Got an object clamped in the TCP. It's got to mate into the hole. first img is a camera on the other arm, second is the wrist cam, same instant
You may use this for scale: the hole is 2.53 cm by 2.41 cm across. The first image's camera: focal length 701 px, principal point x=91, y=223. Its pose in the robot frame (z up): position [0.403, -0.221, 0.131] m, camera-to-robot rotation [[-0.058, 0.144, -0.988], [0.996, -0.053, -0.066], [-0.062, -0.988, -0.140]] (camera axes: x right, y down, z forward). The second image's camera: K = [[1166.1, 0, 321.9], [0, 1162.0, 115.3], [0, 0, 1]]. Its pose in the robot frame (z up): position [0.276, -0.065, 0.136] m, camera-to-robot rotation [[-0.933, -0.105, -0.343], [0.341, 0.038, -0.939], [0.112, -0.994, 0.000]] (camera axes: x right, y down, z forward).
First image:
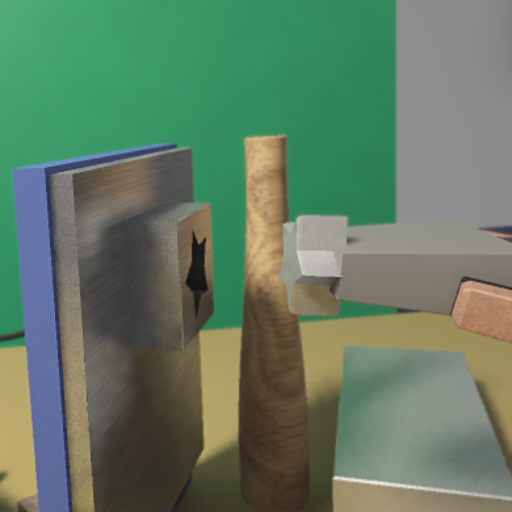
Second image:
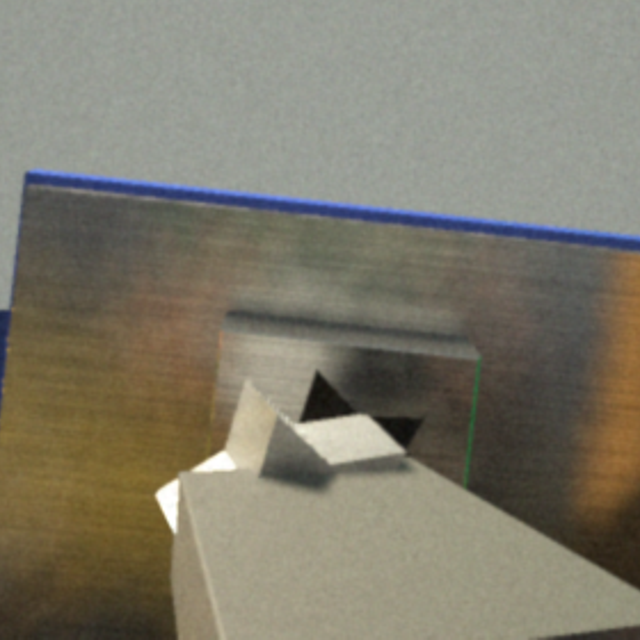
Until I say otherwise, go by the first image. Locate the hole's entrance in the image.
x=197, y=271
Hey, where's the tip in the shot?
x=289, y=261
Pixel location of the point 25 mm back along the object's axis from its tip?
x=394, y=264
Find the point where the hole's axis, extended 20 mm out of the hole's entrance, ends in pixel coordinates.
x=274, y=273
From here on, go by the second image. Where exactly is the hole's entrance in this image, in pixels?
x=336, y=467
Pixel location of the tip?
x=269, y=482
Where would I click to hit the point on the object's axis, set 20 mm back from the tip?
x=335, y=571
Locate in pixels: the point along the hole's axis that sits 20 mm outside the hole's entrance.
x=342, y=521
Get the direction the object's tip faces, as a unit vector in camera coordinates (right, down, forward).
[-0.35, -0.13, 0.93]
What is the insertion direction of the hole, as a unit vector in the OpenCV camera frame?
[-0.02, 0.00, 1.00]
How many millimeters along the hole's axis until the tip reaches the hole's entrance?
25 mm
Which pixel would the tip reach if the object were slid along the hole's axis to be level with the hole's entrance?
x=275, y=421
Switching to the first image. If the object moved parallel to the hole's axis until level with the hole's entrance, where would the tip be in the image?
x=188, y=259
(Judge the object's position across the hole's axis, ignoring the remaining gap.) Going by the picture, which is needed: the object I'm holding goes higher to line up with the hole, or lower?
lower
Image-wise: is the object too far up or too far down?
Too far up
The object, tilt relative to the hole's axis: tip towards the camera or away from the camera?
towards
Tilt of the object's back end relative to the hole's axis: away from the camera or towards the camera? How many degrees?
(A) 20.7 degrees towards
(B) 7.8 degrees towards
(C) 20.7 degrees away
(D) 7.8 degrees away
C
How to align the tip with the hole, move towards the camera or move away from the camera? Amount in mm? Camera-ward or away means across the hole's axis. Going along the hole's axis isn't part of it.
10 mm away
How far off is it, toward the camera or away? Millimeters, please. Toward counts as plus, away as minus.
+10 mm
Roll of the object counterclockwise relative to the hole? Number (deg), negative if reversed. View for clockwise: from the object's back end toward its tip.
2.5
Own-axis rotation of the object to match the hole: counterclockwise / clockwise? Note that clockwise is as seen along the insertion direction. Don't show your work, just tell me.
clockwise
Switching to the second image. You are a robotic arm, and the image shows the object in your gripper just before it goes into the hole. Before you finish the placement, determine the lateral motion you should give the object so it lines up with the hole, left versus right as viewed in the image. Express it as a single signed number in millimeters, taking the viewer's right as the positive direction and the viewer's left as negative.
+8 mm
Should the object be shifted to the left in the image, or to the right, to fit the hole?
It should be shifted to the right.
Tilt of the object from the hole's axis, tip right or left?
left
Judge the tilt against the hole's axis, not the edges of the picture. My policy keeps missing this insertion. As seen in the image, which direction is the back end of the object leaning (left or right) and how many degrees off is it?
Right, 19.3 degrees
